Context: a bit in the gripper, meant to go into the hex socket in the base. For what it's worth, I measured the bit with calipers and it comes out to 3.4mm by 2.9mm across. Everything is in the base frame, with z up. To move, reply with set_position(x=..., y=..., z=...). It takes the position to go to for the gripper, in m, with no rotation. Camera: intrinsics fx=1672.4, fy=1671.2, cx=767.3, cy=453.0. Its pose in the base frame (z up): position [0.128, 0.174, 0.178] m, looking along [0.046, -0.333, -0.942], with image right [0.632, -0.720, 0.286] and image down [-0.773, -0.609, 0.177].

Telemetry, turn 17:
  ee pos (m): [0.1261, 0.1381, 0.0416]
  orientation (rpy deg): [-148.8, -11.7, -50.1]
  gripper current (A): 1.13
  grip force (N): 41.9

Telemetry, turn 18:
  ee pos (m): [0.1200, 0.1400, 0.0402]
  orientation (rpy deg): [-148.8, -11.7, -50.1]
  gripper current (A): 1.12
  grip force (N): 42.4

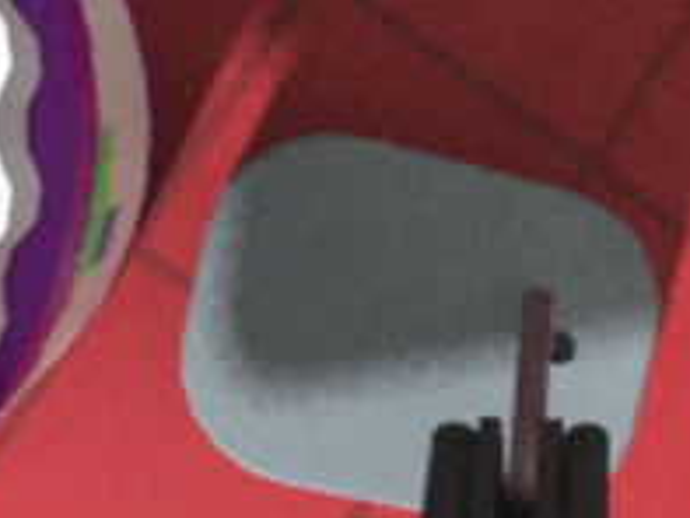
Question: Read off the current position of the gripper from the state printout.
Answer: [0.1200, 0.1400, 0.0402]
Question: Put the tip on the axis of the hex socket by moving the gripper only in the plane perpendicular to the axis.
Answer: set_position(x=0.1177, y=0.1343, z=0.0402)
